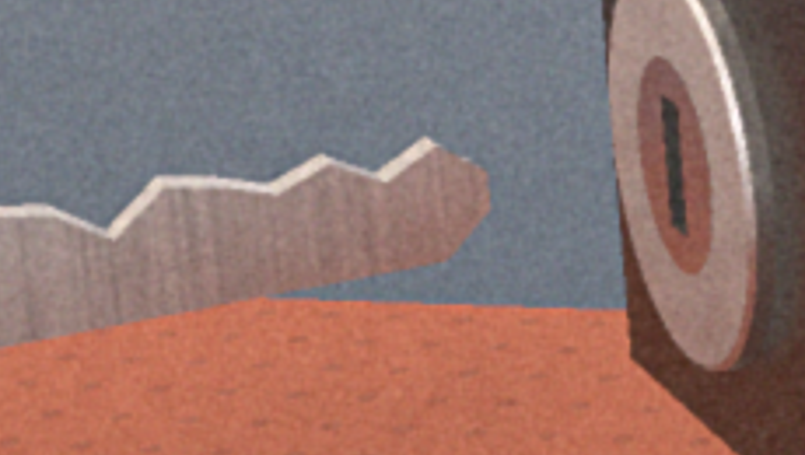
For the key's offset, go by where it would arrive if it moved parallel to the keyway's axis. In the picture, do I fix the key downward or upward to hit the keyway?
Fix it downward in the picture.
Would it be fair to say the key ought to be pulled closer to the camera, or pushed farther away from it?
pulled
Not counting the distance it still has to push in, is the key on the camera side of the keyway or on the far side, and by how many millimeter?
On the far side, 3 mm.
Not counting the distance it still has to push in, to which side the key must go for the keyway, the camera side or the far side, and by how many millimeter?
To the camera side, 3 mm.
